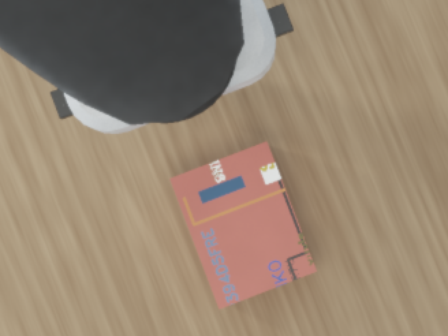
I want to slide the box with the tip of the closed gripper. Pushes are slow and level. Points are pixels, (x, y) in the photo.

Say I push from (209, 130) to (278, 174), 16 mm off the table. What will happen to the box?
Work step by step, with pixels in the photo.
In the photo, it goes mostly right.
The center of mass is at (244, 224).
The push's line passes above the center of mass.
Pushing right, above the center of mass, turns it clockwise.
Answer: It slides, and turns clockwise by about 30° (seen from above).
